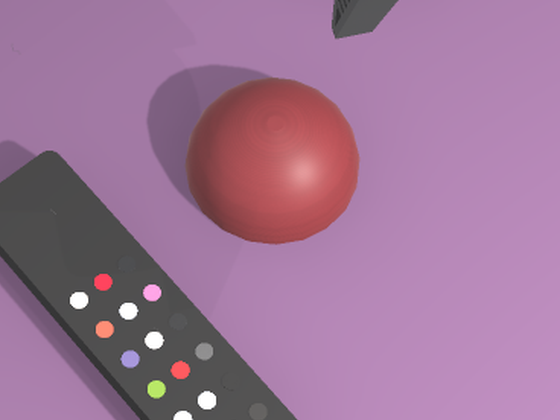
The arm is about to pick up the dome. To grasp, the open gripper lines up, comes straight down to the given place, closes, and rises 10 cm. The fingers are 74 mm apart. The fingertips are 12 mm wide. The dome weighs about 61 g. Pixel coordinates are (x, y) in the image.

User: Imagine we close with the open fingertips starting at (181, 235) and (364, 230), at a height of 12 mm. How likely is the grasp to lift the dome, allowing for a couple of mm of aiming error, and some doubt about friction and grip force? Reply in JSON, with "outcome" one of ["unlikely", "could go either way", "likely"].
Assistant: {"outcome": "unlikely"}
